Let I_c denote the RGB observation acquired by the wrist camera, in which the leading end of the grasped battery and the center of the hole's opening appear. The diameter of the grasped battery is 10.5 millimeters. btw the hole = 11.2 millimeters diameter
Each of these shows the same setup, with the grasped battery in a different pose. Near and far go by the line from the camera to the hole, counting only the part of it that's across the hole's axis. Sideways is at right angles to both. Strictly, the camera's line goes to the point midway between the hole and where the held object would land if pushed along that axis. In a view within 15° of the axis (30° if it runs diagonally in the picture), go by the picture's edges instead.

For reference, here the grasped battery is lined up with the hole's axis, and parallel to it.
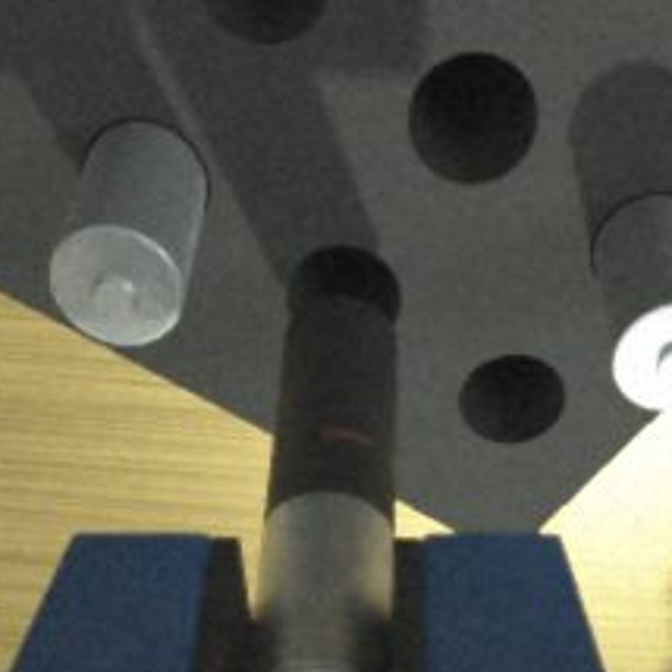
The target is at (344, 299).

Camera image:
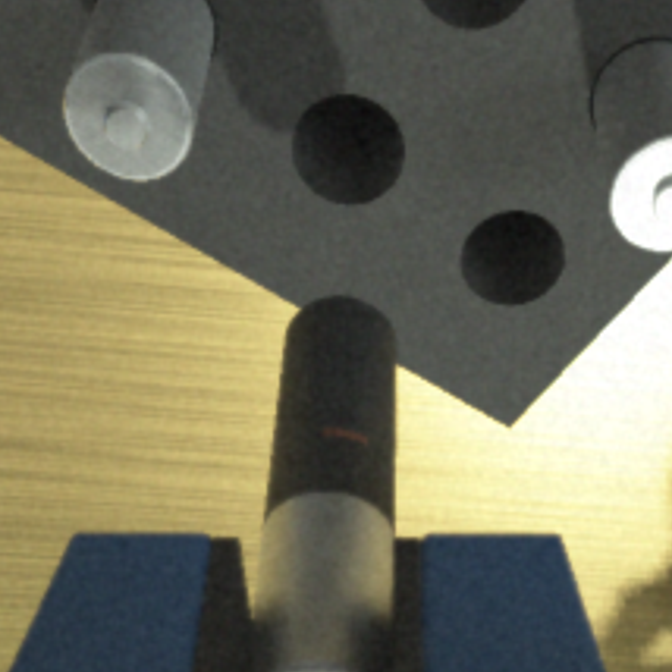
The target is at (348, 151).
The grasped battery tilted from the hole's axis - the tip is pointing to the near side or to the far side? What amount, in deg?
far side, 2 degrees

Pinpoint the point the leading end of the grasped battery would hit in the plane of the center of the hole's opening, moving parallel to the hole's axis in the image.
(349, 218)

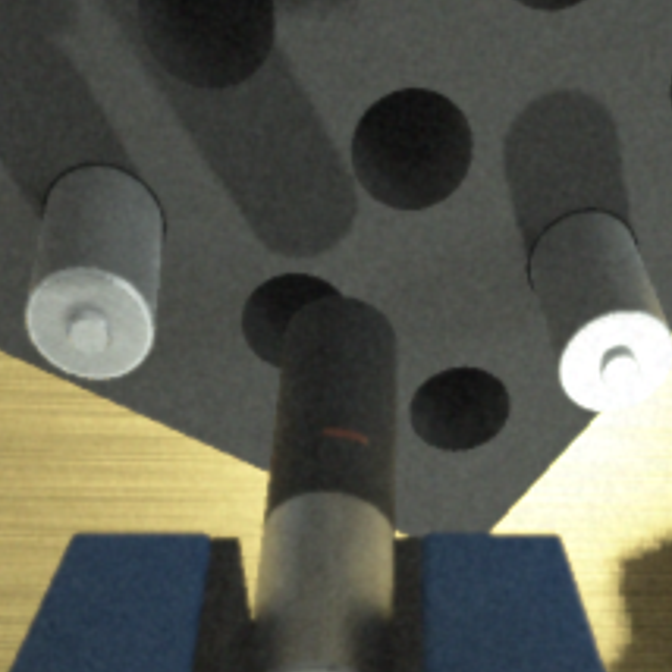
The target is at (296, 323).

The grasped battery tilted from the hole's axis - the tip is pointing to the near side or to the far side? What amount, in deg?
0 degrees

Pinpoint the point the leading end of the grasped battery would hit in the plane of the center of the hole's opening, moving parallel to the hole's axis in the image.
(334, 278)

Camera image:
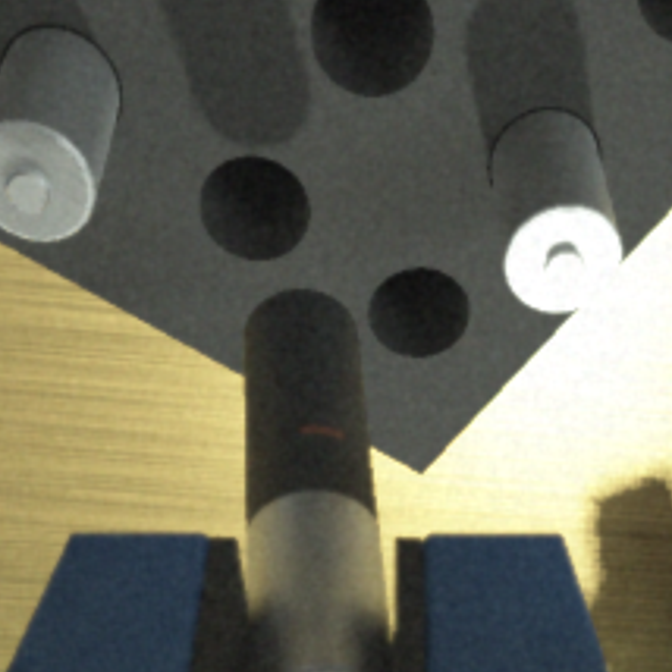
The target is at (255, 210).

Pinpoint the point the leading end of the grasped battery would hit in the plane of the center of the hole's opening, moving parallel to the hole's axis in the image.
(306, 223)

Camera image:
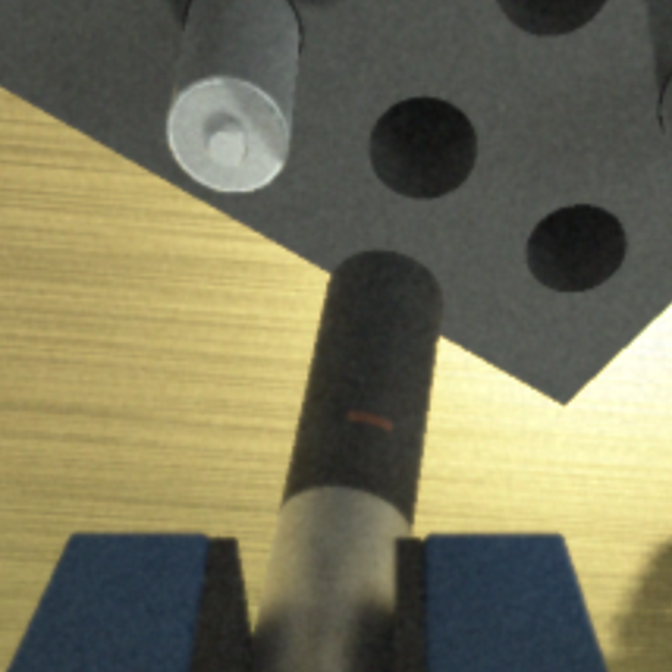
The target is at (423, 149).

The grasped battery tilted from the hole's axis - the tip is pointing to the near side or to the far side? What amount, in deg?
near side, 3 degrees

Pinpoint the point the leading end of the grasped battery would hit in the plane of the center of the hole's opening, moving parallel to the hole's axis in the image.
(388, 129)

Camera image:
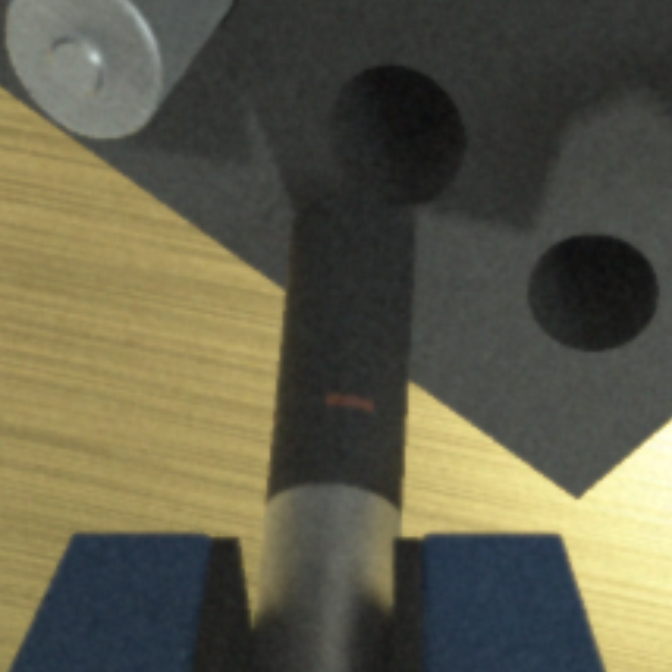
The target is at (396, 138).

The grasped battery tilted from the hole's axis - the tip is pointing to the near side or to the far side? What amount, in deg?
near side, 15 degrees

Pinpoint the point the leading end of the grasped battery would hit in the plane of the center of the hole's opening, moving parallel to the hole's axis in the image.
(359, 223)

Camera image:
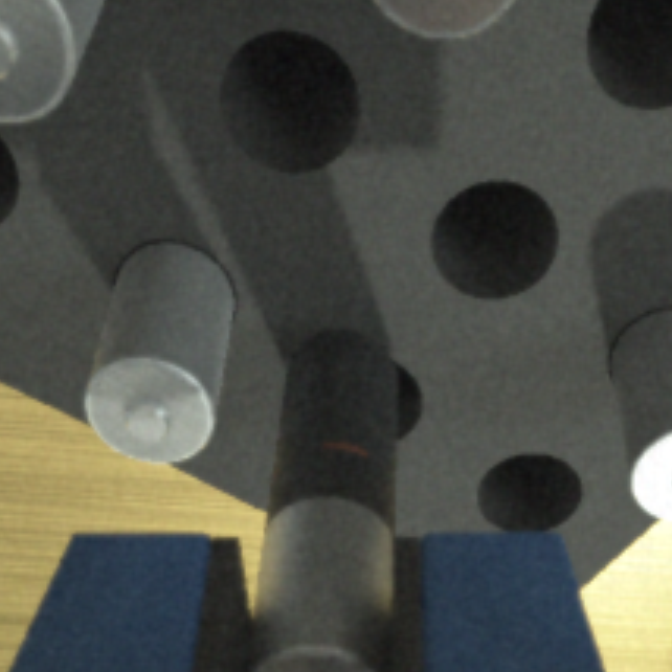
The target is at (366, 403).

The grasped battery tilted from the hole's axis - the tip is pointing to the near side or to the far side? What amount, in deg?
far side, 6 degrees

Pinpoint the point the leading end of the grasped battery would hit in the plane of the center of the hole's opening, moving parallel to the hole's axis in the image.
(343, 365)

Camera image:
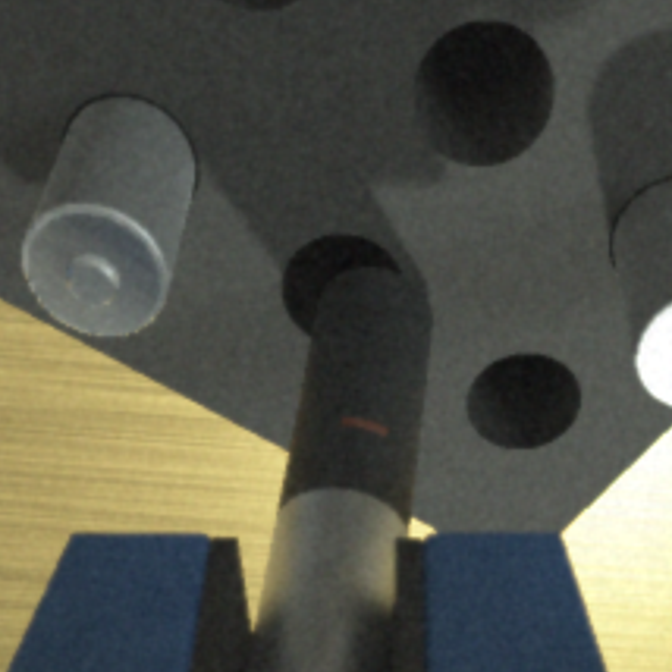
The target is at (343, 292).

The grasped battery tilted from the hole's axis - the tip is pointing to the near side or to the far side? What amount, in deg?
near side, 7 degrees

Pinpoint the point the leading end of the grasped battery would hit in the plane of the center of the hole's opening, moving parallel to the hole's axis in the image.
(375, 309)
